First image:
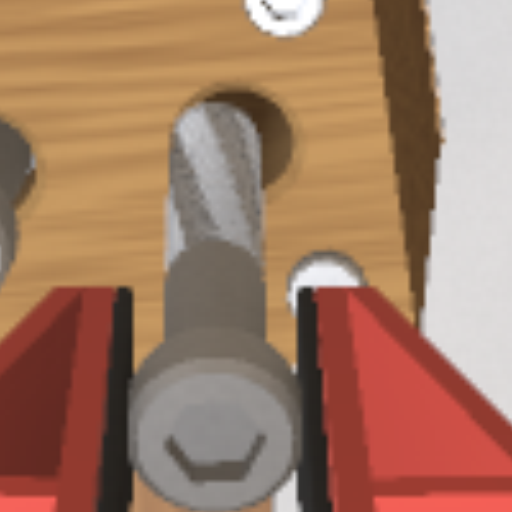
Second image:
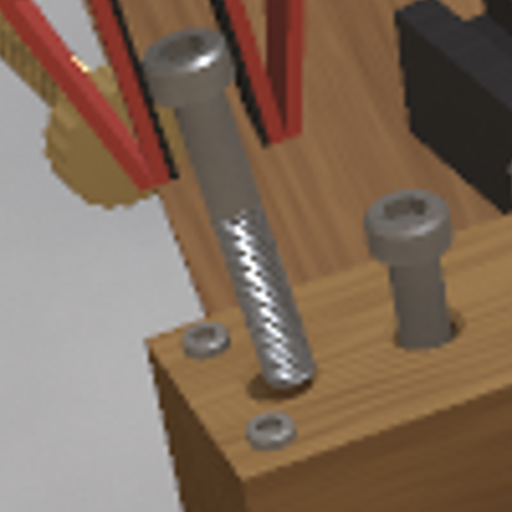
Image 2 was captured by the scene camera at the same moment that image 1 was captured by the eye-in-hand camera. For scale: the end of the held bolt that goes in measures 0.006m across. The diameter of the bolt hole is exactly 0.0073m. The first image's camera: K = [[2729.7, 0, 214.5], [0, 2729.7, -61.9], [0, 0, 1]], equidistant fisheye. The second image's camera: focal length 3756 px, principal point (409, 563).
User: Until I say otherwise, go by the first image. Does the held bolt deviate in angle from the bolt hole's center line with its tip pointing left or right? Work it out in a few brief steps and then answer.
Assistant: Tip at (215, 142)
30 mm back along its center line: (215, 347)
If it were straight, that would be at (154, 319)
The difference has a component of 66.0 px right
At about 18.11 px/mm, that's 66.0 / 18.11 = 3.6 mm
Its rear end leans asin(3.6 / 30) = 7° that way, so its tip points left
=> Left

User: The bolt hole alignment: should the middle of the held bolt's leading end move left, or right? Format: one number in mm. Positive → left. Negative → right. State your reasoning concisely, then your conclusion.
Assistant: Tip at (215, 142), bolt hole at (237, 145)
Gap along the axis ≈ 0.5 mm
Pushed straight in, it lands at (215, 140)
Its miss has a component of 22.3 px left
Scale that way ≈ 15.24 px/mm
Offset = 22.3 / 15.24 = 1.5 mm
=> -1.5
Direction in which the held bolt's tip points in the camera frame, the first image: [0.00, -0.31, 0.95]
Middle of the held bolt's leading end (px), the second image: (290, 373)
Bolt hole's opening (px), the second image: (278, 378)
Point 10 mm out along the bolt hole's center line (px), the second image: (263, 302)
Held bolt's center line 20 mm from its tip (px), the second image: (239, 219)
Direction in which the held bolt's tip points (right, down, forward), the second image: [0.26, 0.79, 0.56]
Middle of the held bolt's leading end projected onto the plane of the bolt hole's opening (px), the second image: (291, 376)

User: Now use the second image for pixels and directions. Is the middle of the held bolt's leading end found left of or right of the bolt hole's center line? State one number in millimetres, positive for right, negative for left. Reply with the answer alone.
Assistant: 1.5

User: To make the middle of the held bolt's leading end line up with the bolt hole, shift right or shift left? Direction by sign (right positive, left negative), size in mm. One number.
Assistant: -1.5

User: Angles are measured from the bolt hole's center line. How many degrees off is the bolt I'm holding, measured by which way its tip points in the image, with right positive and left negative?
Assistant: 7°

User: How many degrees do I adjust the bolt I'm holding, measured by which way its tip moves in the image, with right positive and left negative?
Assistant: -7°
